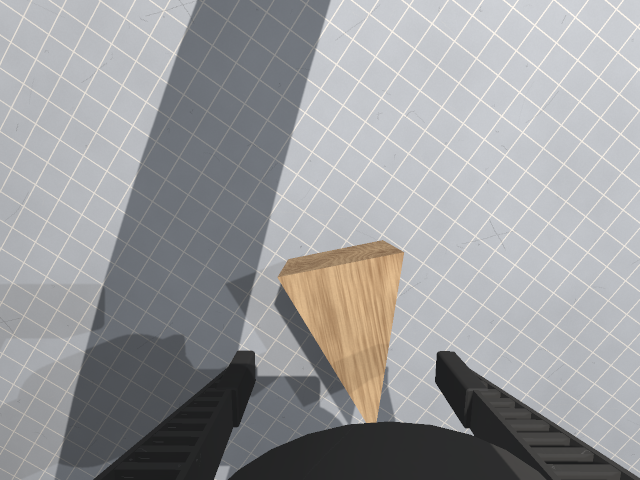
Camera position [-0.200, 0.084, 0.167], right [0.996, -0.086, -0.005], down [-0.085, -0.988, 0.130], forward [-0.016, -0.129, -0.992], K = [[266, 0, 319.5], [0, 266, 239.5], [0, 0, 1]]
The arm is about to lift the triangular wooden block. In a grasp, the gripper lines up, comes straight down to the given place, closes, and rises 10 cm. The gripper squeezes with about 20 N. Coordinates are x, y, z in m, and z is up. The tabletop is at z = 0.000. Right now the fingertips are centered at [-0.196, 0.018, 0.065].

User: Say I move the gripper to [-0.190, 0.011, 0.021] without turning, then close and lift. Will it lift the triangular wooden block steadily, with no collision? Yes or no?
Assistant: Yes
